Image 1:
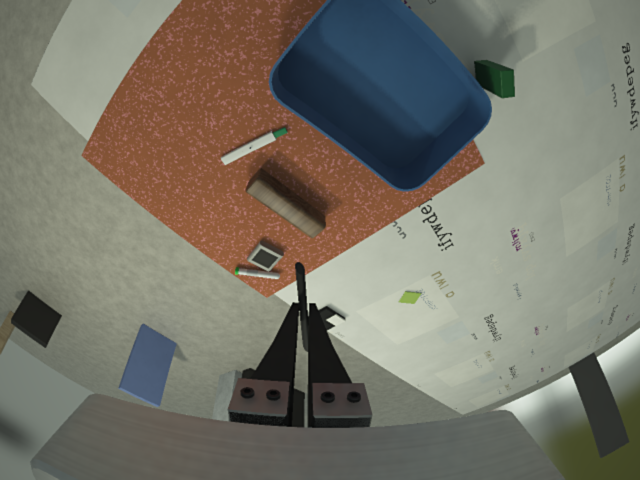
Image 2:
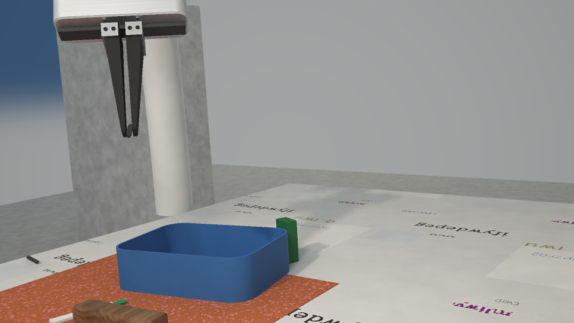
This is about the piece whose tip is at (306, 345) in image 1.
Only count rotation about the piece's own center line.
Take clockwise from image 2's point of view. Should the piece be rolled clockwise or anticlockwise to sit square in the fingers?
Anticlockwise
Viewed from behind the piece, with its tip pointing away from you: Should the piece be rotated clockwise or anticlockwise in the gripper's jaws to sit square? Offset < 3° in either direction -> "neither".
Clockwise
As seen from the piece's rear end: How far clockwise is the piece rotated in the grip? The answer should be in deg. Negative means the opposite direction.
-15.6
